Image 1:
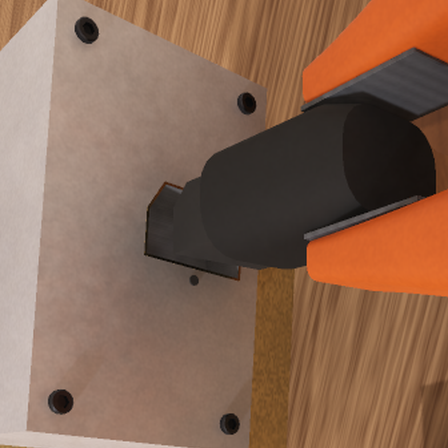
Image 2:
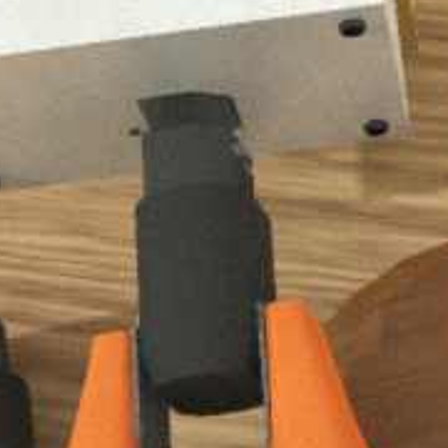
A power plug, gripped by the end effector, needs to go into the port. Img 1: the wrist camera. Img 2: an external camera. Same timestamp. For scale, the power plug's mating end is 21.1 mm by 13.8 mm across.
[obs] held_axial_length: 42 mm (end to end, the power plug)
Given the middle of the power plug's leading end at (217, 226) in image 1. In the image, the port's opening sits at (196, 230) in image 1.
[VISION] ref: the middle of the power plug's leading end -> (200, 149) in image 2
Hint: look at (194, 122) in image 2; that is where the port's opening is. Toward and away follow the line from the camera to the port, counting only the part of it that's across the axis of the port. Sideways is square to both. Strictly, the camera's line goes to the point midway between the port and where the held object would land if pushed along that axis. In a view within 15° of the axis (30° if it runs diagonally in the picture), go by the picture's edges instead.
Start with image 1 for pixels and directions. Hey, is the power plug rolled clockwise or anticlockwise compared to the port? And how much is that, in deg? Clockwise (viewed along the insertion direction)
5° anticlockwise
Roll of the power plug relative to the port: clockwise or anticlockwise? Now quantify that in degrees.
5° anticlockwise
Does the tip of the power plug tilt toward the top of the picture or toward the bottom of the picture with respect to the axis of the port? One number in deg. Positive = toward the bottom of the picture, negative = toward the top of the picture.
-2
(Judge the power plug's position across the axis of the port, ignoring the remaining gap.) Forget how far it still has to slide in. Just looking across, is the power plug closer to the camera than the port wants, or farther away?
farther away
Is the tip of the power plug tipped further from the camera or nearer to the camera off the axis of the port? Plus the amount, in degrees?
2° nearer
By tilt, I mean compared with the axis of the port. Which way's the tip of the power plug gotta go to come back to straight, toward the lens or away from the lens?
Away
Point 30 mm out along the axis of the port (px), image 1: (300, 187)
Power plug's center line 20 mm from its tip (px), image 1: (289, 201)
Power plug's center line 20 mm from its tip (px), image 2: (206, 261)
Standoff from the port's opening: 3.9 mm
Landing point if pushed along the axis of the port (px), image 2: (199, 128)
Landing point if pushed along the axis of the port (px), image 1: (205, 231)
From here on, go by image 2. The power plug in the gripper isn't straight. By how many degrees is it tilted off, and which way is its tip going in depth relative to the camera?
3°, tip toward the camera
